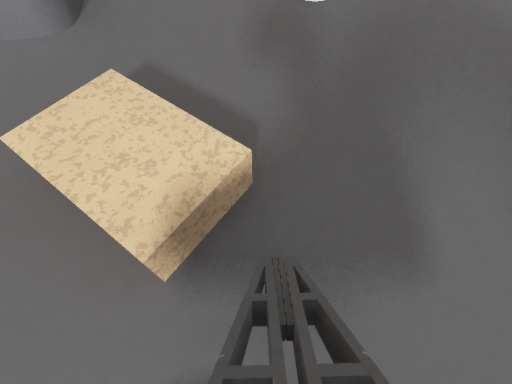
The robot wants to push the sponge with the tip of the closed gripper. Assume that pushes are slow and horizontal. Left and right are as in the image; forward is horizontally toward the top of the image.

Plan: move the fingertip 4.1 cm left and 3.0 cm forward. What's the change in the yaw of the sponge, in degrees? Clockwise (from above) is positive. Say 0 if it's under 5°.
0

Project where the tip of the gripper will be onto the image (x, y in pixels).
(192, 204)
